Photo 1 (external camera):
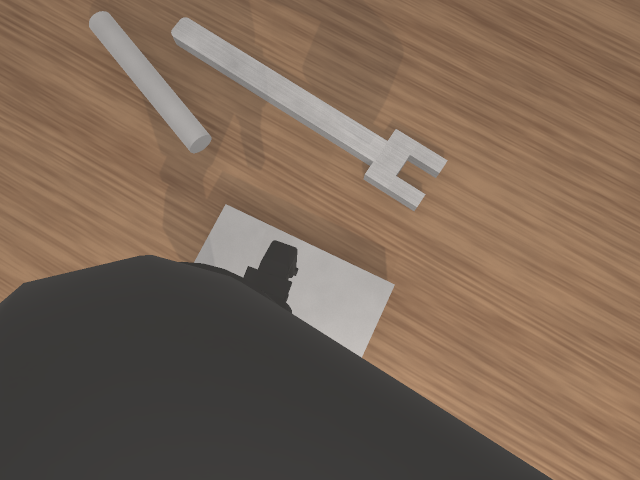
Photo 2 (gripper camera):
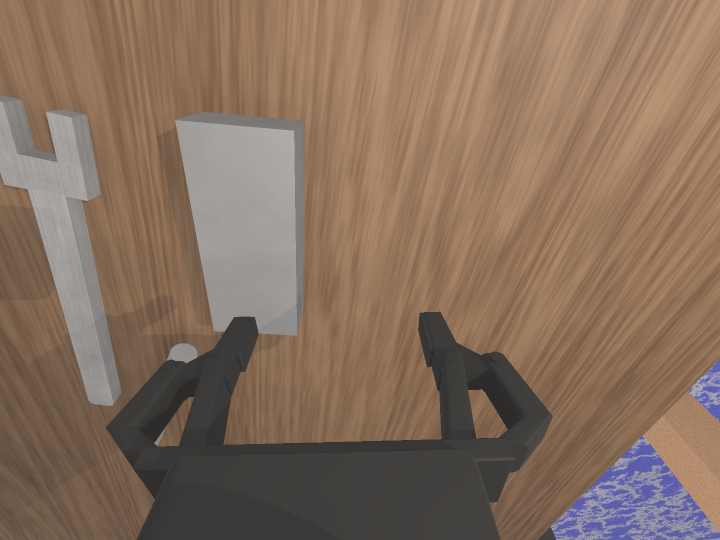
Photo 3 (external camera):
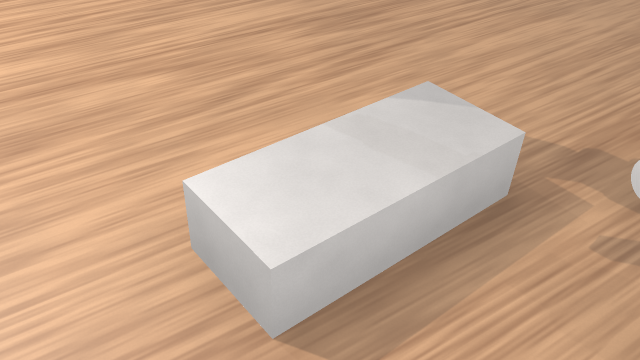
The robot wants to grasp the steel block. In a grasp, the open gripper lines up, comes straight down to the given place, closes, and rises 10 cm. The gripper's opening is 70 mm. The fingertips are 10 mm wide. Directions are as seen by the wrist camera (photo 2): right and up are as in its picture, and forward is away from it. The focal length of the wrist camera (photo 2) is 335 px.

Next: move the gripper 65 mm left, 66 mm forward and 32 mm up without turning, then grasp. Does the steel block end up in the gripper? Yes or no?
No
